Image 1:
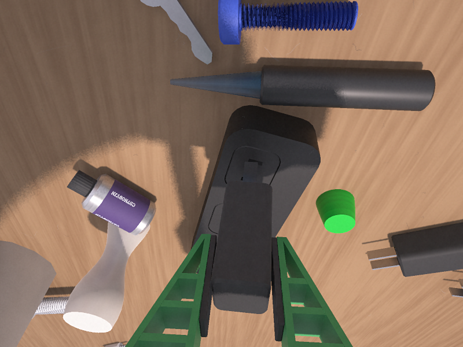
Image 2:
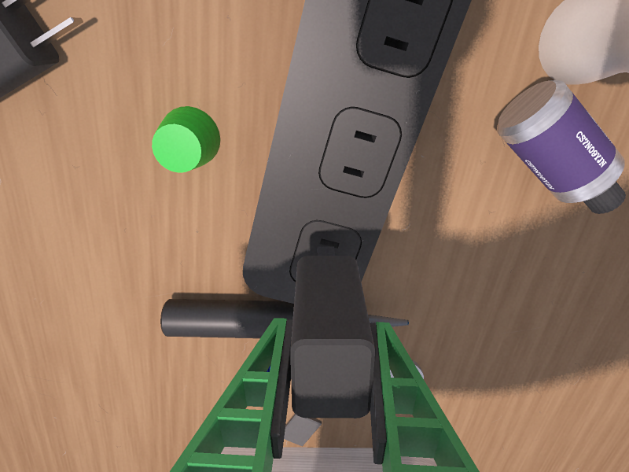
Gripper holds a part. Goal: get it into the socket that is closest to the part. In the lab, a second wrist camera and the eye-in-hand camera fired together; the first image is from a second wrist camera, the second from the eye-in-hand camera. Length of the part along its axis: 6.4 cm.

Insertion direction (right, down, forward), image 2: [0.02, -0.45, 0.89]
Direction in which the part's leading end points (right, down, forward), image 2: [0.01, -0.40, 0.92]
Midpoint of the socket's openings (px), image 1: (251, 171)
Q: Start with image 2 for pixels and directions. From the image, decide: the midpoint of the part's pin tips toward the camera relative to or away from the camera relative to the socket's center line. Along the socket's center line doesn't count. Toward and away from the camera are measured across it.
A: Away
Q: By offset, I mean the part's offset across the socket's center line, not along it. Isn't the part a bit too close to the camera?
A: No
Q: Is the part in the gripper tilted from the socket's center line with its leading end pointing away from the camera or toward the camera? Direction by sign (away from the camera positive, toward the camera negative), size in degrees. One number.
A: 3
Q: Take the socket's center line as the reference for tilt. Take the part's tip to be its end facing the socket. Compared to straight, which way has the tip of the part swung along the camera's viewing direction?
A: Away from the camera
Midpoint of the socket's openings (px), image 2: (324, 257)
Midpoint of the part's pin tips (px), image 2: (325, 263)
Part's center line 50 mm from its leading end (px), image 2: (330, 347)
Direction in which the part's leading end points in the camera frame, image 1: [0.11, -0.71, 0.70]
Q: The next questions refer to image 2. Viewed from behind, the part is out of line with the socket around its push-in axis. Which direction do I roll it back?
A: Clockwise
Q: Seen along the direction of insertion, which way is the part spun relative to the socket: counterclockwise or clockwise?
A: It's spun counterclockwise.
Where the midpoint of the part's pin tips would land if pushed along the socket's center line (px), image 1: (251, 169)
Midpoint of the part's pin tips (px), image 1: (250, 171)
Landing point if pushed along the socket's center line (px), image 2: (325, 260)
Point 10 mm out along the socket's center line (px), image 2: (325, 271)
